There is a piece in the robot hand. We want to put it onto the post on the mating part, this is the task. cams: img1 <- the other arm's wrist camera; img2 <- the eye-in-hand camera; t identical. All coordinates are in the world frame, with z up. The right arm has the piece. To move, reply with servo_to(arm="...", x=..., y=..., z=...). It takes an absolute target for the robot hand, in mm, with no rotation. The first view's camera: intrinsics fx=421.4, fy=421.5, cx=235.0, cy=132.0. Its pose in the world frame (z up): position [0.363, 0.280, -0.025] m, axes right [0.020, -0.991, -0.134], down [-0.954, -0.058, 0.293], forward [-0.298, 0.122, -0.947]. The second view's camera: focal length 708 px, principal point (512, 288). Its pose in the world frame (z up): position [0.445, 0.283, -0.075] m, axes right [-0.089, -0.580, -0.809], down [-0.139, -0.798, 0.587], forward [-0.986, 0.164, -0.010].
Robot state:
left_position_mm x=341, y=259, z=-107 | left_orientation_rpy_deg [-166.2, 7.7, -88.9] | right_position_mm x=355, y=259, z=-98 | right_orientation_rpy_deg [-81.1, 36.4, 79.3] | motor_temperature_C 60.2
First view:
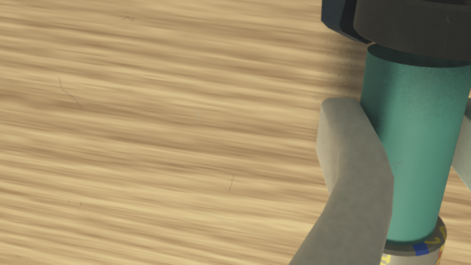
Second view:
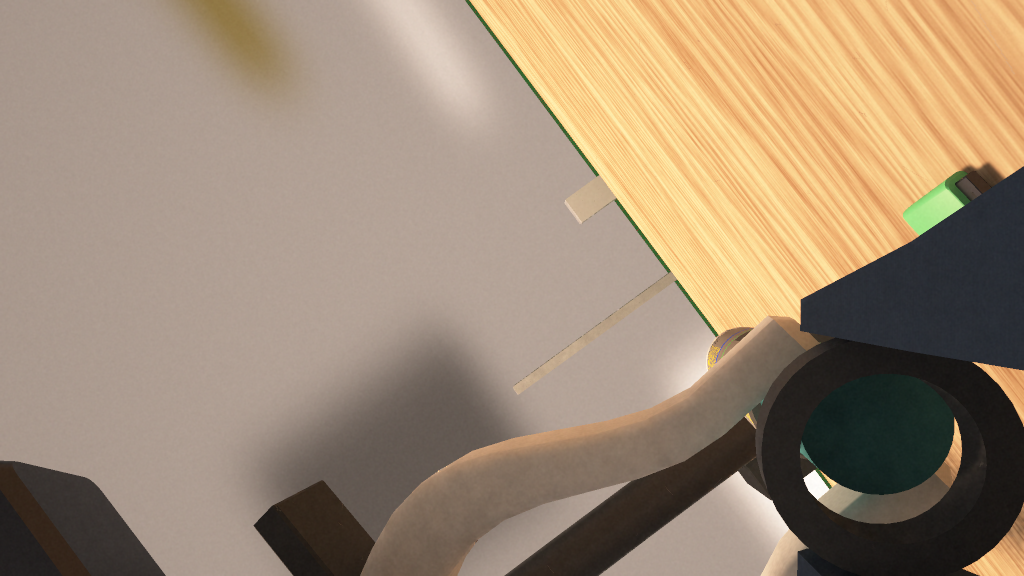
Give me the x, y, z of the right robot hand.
x=355, y=259, z=-98

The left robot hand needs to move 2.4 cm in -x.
servo_to(arm="left", x=317, y=259, z=-107)

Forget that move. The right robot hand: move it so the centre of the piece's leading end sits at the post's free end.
servo_to(arm="right", x=352, y=260, z=-101)
